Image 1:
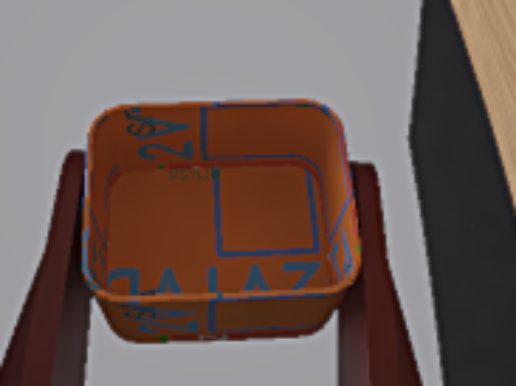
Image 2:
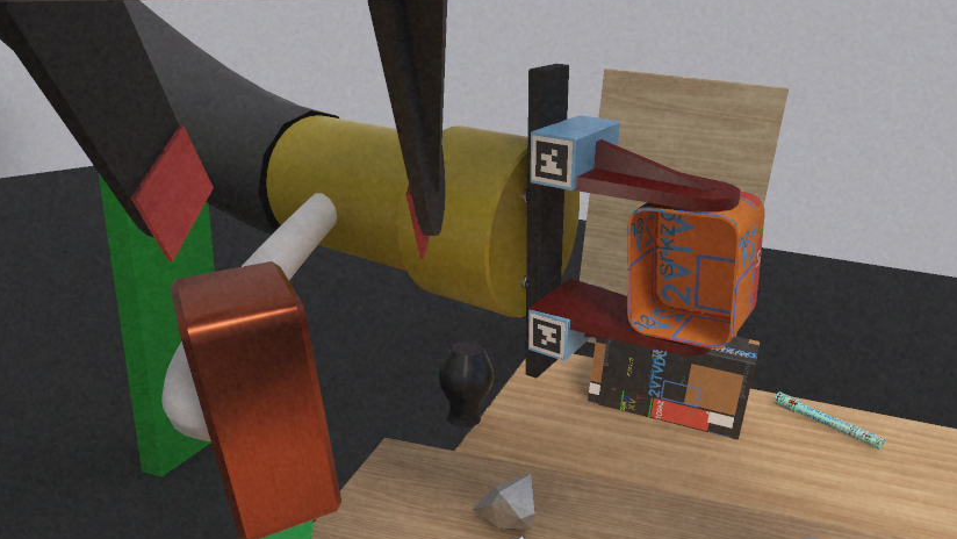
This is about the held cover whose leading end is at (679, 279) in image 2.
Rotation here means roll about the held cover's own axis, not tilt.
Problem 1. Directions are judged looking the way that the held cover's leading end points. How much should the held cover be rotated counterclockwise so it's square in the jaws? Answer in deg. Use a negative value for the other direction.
4.8
